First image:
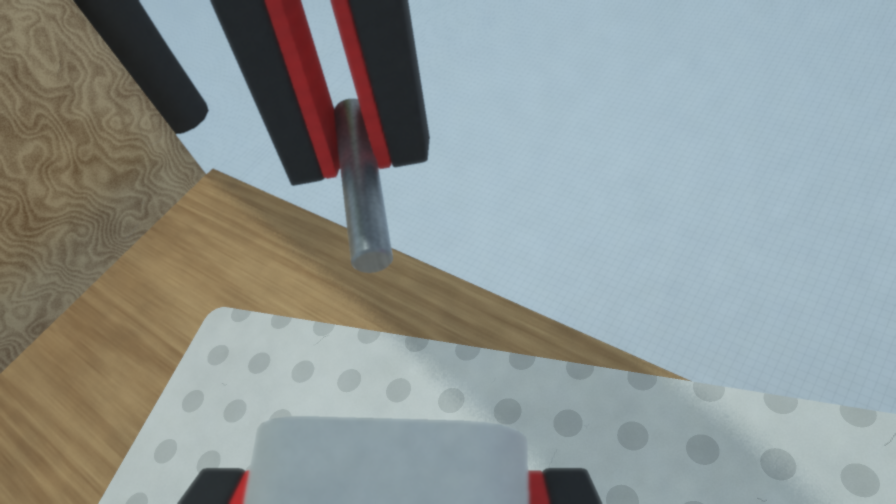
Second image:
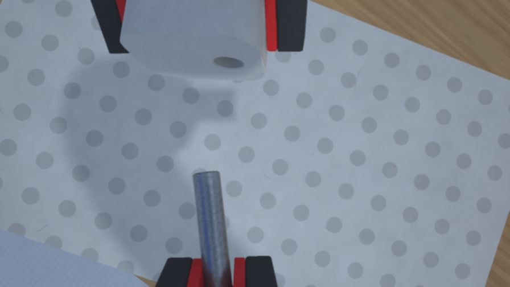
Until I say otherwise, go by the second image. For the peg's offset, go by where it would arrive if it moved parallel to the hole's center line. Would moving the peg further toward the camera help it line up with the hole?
No

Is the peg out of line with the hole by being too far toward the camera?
Yes

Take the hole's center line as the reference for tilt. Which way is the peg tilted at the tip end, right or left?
Left

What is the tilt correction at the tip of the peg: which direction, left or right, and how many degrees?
Right, 13°

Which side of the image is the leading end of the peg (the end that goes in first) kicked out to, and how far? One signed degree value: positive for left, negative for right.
13°

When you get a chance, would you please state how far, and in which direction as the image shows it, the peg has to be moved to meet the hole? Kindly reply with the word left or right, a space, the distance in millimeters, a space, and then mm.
right 2 mm

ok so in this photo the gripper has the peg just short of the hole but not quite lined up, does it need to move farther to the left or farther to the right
farther to the right

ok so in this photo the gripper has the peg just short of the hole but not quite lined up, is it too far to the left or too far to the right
too far to the left
